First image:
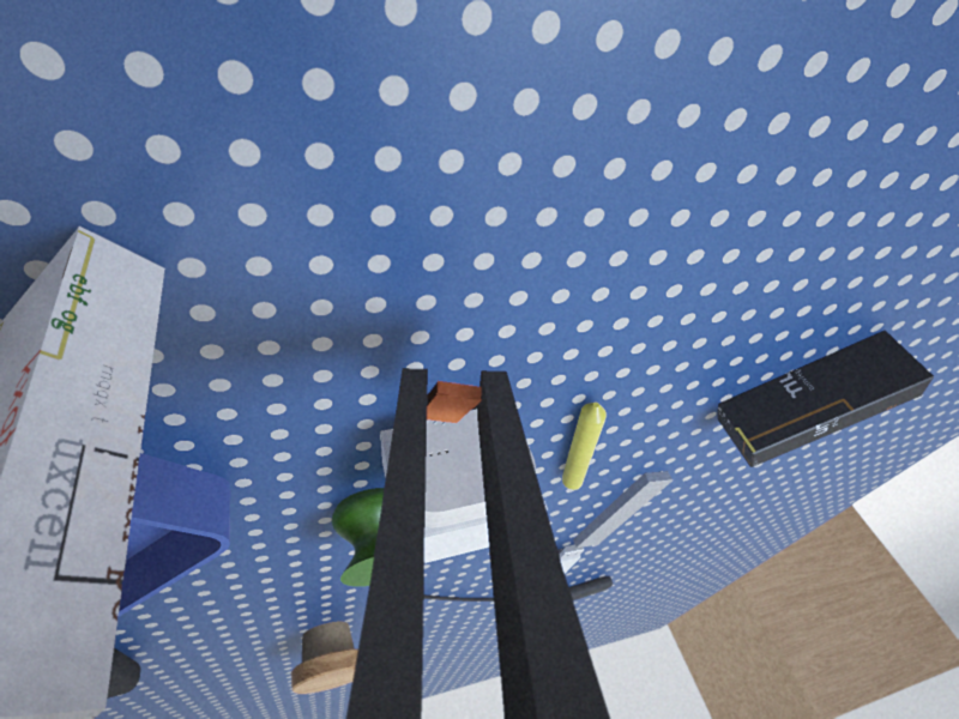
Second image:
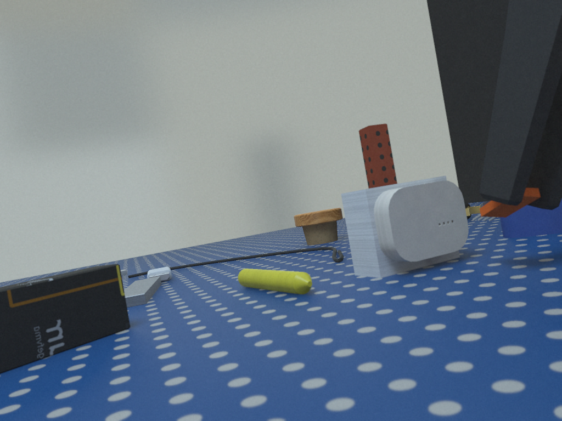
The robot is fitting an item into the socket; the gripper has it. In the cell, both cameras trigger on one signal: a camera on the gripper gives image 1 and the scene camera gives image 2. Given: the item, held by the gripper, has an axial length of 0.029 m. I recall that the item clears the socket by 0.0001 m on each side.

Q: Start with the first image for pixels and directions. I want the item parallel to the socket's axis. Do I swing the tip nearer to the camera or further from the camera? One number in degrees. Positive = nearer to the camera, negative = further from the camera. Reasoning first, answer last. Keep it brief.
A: Tip at (430, 422)
20 mm back along its center line: (449, 401)
If it were straight, that would be at (432, 379)
The difference has a component of 17.8 px nearer to the camera
At about 3.09 px/mm, that's 17.8 / 3.09 = 5.8 mm
Its back end leans asin(5.8 / 20) = 17° that way, so its tip points further from the camera
Answer: 17

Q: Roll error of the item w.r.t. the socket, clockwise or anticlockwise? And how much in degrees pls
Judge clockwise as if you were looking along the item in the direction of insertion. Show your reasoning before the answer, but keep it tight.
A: Across its tip, its midline runs from (416, 420) to (444, 424)
Matched to the socket, that would run from (416, 424) to (444, 420)
So it's rolled about 14° clockwise
Answer: clockwise, 14°

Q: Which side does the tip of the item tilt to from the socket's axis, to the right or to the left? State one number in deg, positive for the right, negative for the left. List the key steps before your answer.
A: Tip at (430, 422)
20 mm back along its center line: (449, 401)
If it were straight, that would be at (432, 379)
The difference has a component of 17.8 px to the right
At about 3.87 px/mm, that's 17.8 / 3.87 = 4.6 mm
Its back end leans asin(4.6 / 20) = 13° that way, so its tip points to the left
Answer: -13
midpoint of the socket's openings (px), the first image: (435, 453)
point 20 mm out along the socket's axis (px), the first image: (437, 418)
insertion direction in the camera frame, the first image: [-0.09, 0.65, 0.75]
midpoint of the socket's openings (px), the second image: (446, 222)
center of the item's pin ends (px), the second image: (481, 220)
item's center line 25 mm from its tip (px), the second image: (518, 196)
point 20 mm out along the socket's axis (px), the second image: (480, 221)
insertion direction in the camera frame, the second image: [-0.40, 0.06, 0.91]
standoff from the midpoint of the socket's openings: 18.7 mm
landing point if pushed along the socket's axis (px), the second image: (449, 221)
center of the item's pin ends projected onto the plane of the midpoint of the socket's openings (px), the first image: (428, 455)
